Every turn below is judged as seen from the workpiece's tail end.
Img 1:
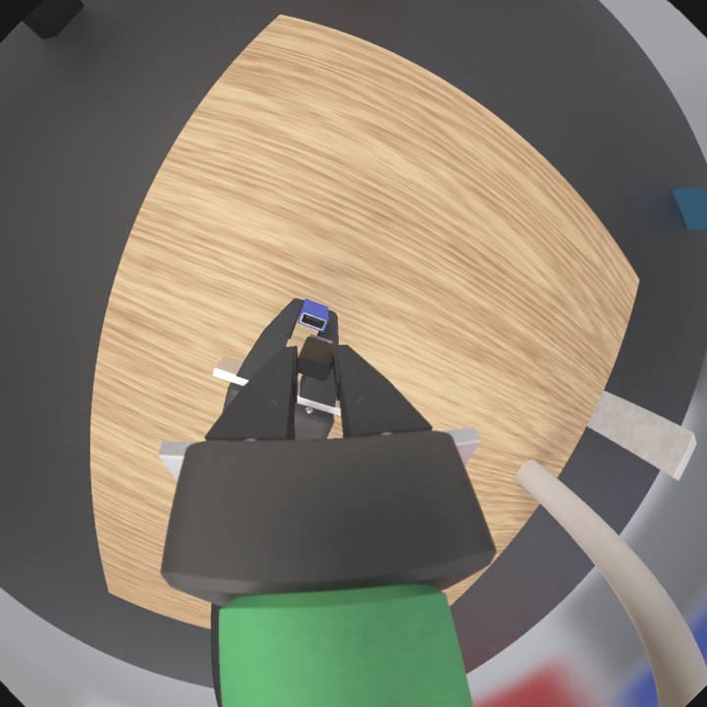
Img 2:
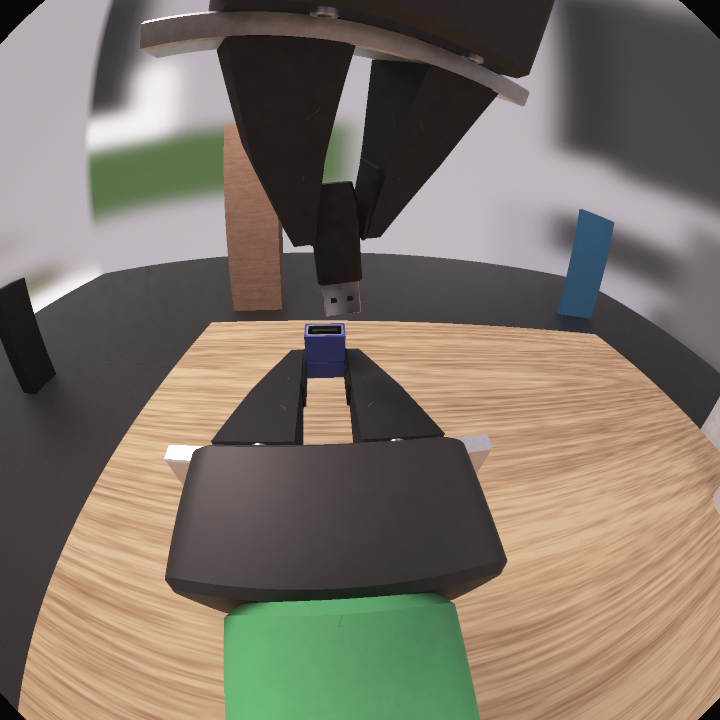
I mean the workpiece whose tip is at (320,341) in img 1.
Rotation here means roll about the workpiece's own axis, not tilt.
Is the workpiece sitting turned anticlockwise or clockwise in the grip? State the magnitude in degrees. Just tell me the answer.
19 degrees clockwise
